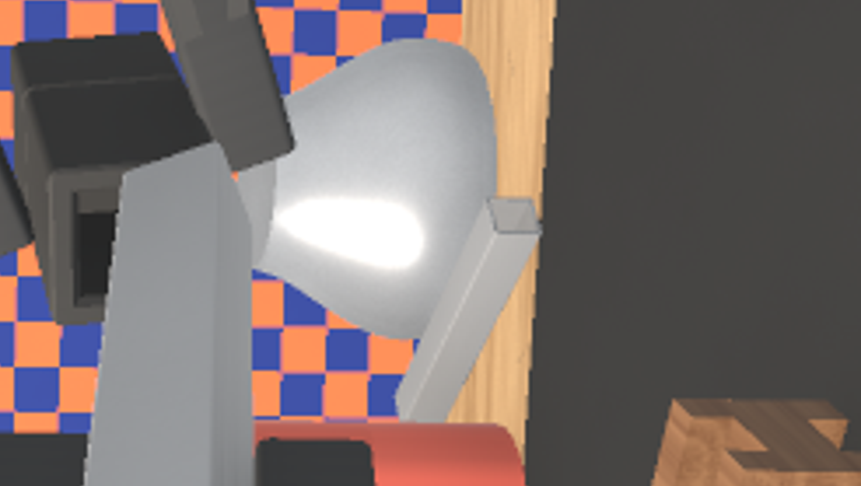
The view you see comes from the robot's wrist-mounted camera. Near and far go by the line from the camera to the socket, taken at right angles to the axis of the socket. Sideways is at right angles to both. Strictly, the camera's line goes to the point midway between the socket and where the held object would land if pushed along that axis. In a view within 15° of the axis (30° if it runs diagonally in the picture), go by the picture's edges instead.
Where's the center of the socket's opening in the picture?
(137, 244)
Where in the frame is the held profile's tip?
(187, 201)
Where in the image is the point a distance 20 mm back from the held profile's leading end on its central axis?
(181, 298)
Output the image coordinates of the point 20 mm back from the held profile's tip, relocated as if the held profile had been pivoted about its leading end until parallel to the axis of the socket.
(229, 297)
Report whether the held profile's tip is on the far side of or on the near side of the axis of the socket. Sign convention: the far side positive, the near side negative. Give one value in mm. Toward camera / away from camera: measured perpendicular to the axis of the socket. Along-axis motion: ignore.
-3.1
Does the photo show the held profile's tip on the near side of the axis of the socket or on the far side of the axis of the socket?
Near side
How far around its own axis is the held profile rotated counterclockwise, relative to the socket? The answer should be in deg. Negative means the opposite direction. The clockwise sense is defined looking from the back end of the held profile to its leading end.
21
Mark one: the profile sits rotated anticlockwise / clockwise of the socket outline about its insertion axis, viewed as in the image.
anticlockwise
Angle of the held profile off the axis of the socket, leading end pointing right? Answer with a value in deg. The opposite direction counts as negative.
11
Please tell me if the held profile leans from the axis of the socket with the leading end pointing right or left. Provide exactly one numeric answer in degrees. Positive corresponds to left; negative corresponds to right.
-11
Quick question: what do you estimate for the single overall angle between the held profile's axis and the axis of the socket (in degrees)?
12°
